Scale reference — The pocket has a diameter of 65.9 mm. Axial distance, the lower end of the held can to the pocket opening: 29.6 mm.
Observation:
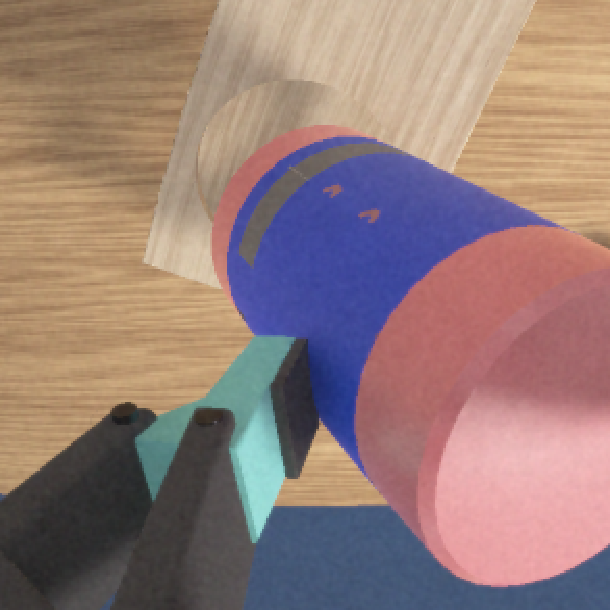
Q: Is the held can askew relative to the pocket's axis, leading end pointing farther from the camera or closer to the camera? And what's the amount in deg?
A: farther, 16°
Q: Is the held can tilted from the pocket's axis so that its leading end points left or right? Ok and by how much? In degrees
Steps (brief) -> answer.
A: Leading end at (315, 232)
50 mm back along its center line: (396, 298)
If it were straight, that would be at (296, 338)
The difference has a component of 88.9 px right
At about 4.31 px/mm, that's 88.9 / 4.31 = 20.6 mm
Its back end leans asin(20.6 / 50) = 24° that way, so its leading end points left
So: left, 24°
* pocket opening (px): (295, 179)
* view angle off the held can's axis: 29°
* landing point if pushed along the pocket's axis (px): (324, 186)
